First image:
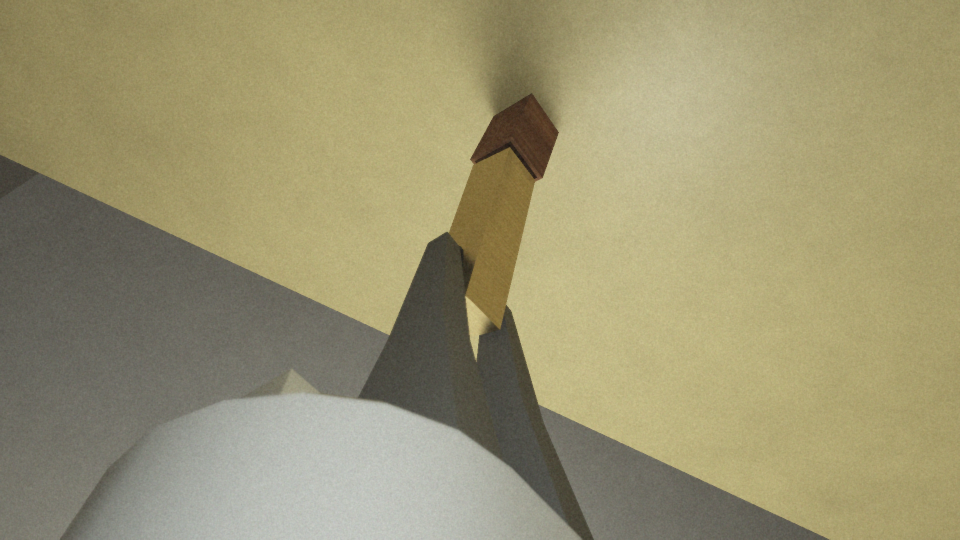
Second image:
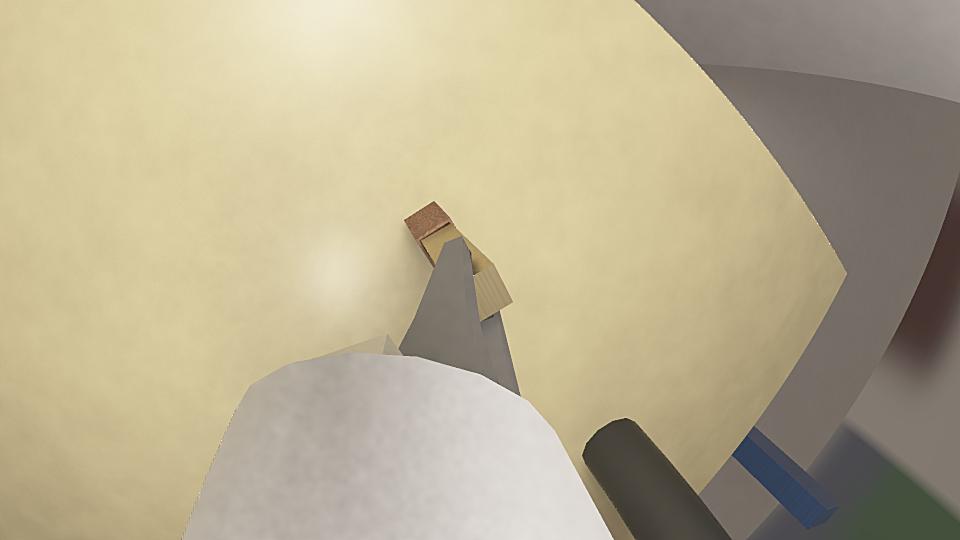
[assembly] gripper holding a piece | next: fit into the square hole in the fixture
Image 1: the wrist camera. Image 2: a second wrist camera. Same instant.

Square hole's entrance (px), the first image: (505, 169)
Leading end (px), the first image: (504, 172)
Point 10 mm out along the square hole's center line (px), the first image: (499, 184)
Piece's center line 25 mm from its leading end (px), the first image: (490, 218)
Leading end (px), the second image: (443, 246)
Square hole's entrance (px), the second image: (442, 244)
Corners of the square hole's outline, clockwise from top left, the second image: (419, 240), (449, 221), (465, 248), (436, 267)
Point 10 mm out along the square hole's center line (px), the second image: (447, 251)
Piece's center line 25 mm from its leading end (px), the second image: (455, 260)
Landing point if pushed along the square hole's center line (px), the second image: (442, 244)
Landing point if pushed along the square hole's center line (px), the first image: (505, 169)
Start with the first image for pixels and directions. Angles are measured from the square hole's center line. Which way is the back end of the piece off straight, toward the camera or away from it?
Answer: Away from the camera, by 3°.
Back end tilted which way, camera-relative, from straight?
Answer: Away from the camera.
